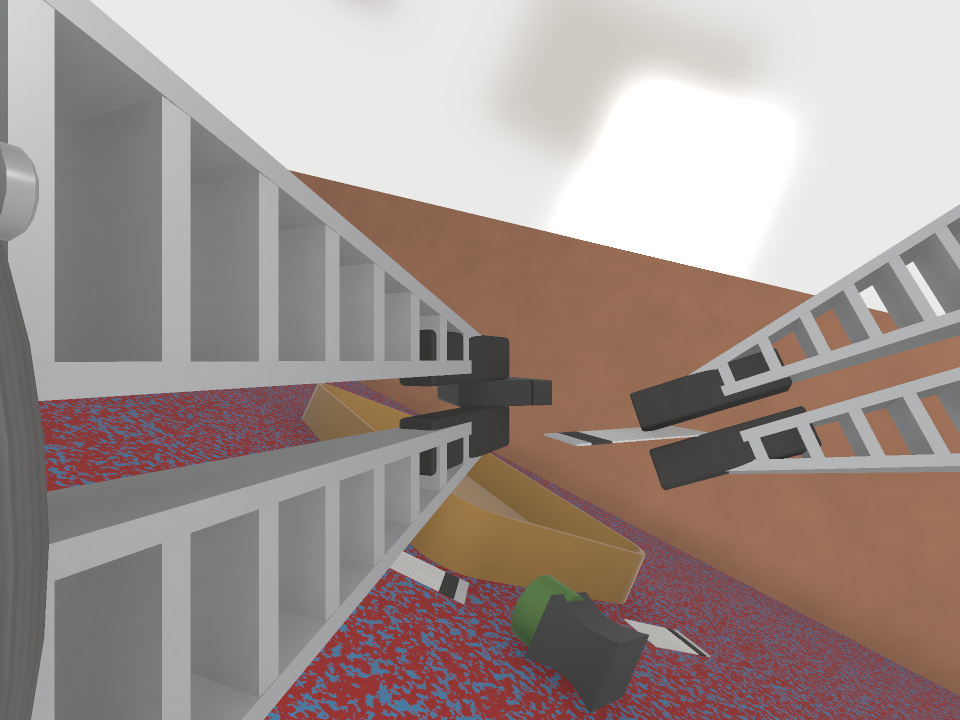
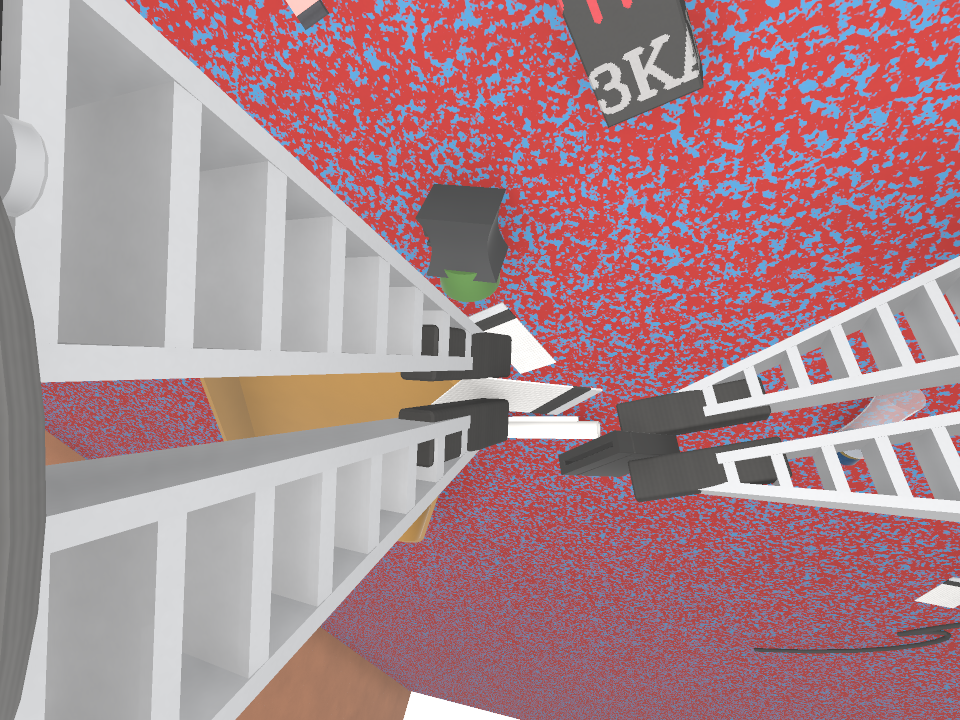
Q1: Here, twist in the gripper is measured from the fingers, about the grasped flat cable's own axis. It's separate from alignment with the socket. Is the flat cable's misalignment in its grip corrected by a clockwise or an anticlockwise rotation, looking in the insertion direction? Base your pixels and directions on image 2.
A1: Clockwise
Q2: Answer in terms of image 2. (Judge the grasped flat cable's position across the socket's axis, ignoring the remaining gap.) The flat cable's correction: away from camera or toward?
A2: Away from the camera.
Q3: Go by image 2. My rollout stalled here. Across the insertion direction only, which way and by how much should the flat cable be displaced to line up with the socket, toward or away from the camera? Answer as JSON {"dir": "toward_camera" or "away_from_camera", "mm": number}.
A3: {"dir": "away_from_camera", "mm": 1}
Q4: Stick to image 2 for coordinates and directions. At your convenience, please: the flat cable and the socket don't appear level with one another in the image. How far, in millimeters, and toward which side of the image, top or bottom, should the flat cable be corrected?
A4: Toward the bottom, 14 mm
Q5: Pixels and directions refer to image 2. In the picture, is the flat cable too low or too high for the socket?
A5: It's too high in the picture.
